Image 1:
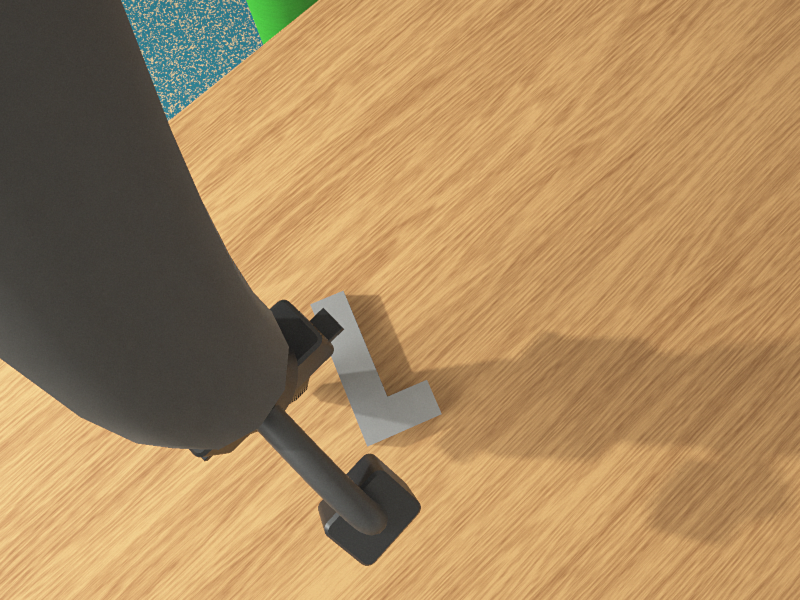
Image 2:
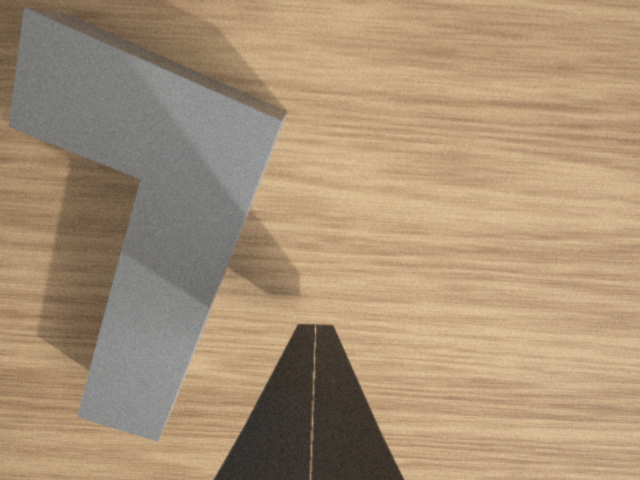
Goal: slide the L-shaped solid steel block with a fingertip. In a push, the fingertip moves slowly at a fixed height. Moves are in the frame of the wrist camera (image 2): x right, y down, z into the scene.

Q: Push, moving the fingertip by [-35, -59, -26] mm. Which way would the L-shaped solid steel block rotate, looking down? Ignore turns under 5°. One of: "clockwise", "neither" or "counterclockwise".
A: counterclockwise

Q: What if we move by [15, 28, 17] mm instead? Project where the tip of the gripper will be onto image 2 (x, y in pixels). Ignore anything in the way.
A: [361, 404]

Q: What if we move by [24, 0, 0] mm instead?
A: [397, 331]

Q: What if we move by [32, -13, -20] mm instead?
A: [447, 294]
